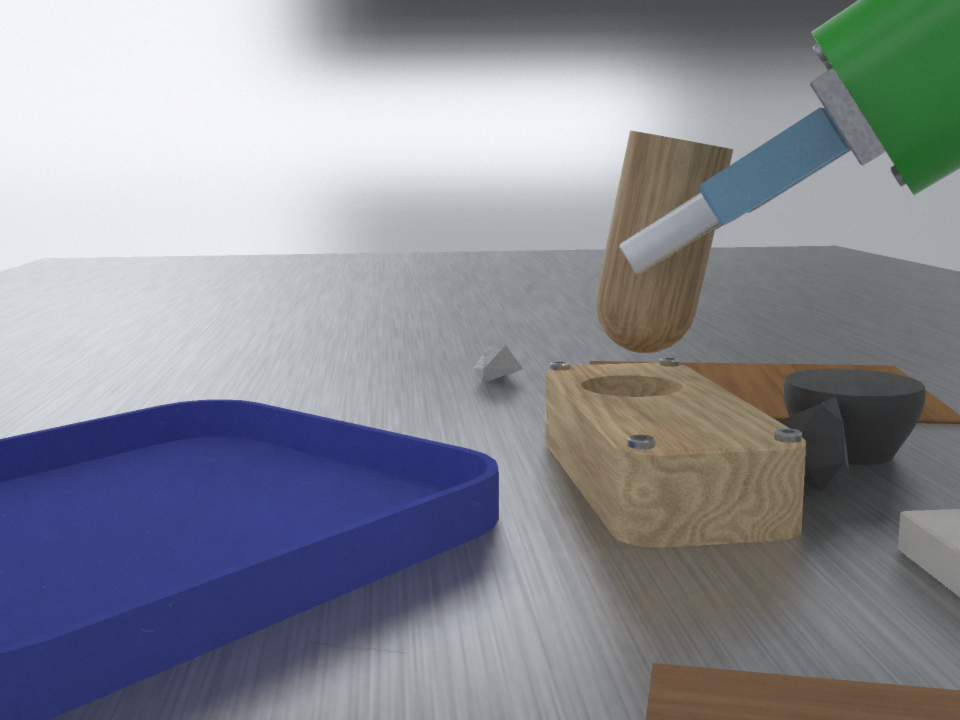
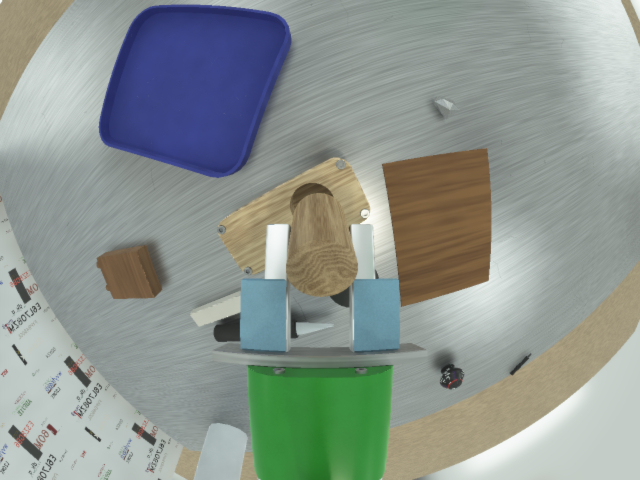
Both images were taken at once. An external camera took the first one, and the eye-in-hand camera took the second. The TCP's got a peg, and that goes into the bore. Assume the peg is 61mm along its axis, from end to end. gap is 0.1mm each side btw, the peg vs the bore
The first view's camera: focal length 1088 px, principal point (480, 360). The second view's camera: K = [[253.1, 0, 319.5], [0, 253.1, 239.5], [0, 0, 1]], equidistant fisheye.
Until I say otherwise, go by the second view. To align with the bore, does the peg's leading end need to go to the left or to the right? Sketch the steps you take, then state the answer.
Tip at (318, 208), bore at (312, 205)
Gap along the axis ≈ 9.7 mm
Pushed straight in, it lands at (318, 205)
Its miss has a component of 6.0 px to the right
Scale that way ≈ 1.54 px/mm
Offset = 6.0 / 1.54 = 3.9 mm
Answer: Left
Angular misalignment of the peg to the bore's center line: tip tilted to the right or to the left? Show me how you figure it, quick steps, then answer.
Tip at (318, 208)
50 mm back along its center line: (321, 254)
If it were straight, that would be at (317, 235)
The difference has a component of 3.4 px to the right
At about 2.32 px/mm, that's 3.4 / 2.32 = 1.5 mm
Its rear end leans asin(1.5 / 50) = 2° that way, so its tip points to the left
Answer: Left
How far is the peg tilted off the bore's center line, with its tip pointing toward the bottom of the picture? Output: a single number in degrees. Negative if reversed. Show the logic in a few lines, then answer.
Tip at (318, 208)
50 mm back along its center line: (321, 254)
If it were straight, that would be at (317, 235)
The difference has a component of 20.2 px toward the bottom of the picture
At about 2.17 px/mm, that's 20.2 / 2.17 = 9.3 mm
Its rear end leans asin(9.3 / 50) = 11° that way, so its tip points toward the top of the picture
Answer: -11
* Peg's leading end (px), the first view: (635, 350)
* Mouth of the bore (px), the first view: (631, 385)
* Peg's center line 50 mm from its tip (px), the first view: (672, 180)
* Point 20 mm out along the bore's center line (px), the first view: (632, 317)
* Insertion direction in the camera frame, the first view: [0.01, 0.98, 0.19]
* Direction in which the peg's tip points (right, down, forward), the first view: [-0.18, 0.96, 0.22]
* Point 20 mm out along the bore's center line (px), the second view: (311, 212)
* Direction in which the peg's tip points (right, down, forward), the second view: [-0.03, -0.51, 0.86]
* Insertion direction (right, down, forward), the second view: [0.00, -0.34, 0.94]
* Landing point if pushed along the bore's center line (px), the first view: (634, 382)
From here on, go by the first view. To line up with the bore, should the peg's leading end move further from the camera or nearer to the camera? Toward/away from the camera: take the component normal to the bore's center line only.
Nearer
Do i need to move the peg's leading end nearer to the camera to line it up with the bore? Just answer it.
Yes
